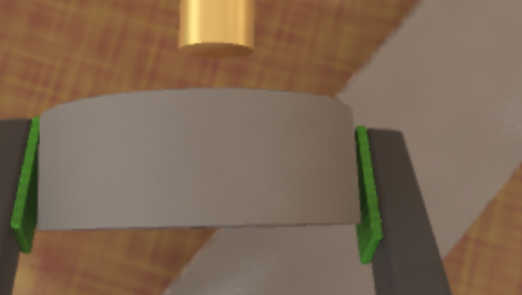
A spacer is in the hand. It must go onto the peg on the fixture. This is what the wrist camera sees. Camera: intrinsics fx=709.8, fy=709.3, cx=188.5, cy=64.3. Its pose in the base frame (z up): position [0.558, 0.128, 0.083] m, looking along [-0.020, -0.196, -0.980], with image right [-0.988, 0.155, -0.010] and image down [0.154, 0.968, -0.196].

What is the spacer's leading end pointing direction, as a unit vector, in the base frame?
[-0.13, -0.99, -0.04]

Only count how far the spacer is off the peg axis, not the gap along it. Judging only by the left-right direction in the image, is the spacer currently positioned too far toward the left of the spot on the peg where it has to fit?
Yes

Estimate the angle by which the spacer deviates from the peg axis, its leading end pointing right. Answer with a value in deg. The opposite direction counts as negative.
-3

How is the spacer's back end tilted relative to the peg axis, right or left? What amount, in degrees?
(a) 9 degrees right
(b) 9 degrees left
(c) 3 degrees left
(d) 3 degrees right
d

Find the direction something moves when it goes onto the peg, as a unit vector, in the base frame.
[-0.18, -0.98, 0.00]

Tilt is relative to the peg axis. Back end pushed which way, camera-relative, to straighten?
Away from the camera.

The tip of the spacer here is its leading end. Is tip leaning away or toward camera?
away

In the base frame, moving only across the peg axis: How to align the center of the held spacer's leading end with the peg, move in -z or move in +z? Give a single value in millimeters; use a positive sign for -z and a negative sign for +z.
0.4

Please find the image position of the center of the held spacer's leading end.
[196, 118]

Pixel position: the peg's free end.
[216, 50]

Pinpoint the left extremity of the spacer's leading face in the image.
[43, 121]

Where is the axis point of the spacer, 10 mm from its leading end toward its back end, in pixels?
[197, 176]

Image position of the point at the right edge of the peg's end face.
[253, 51]

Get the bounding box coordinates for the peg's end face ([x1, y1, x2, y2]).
[179, 42, 253, 58]

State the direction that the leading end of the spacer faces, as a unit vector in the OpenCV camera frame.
[-0.02, -0.97, 0.23]

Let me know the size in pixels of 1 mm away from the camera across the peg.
1.2

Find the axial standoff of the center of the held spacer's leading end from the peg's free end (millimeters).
12.1

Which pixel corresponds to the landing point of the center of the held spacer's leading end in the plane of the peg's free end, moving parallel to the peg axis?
[198, 49]

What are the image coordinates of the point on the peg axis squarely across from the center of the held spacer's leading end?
[214, 118]
